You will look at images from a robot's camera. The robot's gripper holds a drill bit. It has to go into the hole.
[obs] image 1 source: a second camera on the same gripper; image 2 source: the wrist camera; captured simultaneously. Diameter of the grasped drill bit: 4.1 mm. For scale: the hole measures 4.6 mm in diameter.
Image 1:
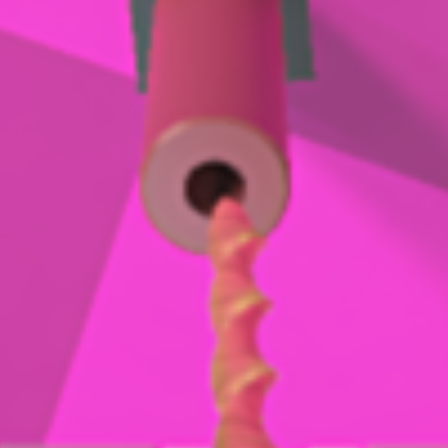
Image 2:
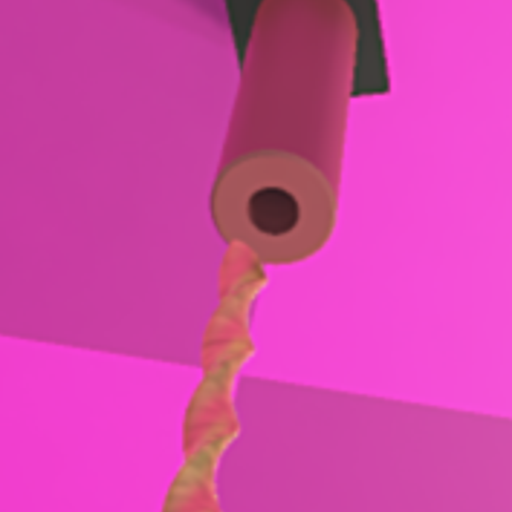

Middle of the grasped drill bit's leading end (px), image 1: (237, 223)
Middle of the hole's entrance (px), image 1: (214, 189)
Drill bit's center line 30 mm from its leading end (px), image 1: (247, 424)
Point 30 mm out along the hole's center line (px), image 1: (211, 386)
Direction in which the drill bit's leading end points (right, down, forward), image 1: [-0.02, -0.29, 0.96]
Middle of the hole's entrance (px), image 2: (273, 211)
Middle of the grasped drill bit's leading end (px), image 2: (247, 259)
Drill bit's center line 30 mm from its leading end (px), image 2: (198, 485)
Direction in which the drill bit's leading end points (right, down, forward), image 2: [0.00, -0.65, 0.76]
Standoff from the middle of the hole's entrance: 0.74 cm
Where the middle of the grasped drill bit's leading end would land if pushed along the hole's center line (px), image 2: (255, 218)
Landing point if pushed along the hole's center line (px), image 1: (237, 181)

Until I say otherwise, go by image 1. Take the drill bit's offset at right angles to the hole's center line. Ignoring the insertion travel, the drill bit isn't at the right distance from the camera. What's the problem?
It's too close to the camera.

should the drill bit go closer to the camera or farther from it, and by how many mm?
farther from the camera, 0.6 mm

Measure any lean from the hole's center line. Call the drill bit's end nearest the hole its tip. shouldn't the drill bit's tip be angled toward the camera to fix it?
yes

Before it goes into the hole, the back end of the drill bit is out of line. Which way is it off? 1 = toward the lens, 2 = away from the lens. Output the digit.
1

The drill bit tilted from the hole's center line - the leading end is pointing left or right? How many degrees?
Left, 1°

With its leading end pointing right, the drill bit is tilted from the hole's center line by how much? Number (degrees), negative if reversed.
-1

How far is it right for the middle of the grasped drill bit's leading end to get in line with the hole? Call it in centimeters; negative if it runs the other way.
-0.16

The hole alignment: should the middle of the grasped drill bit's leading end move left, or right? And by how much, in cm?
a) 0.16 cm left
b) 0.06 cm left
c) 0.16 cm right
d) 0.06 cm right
a
